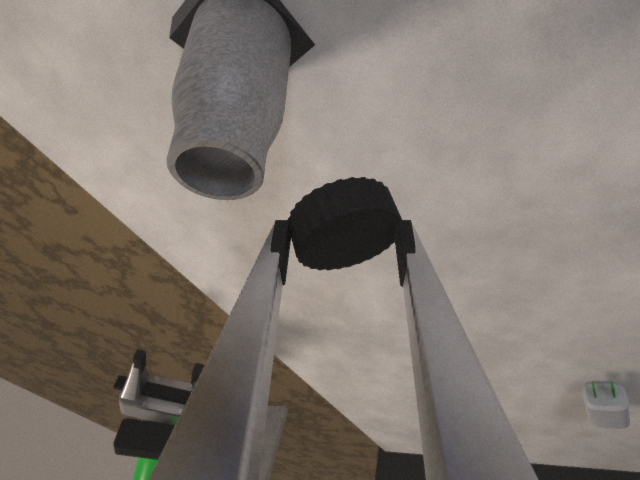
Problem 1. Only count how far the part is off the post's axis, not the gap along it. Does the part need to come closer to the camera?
Yes.
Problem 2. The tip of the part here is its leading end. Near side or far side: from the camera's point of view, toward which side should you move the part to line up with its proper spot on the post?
Near side
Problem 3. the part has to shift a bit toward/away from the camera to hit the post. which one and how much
toward, 5.0 mm
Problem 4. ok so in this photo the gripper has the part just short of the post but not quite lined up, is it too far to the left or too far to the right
too far to the right
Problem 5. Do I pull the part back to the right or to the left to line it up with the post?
left
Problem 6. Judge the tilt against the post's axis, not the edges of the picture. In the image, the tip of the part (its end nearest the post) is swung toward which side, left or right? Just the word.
left
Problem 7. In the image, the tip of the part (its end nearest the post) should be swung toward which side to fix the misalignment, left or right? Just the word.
right
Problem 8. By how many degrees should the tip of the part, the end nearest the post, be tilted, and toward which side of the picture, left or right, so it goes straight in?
16° to the right
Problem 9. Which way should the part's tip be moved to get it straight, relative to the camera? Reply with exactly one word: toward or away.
toward
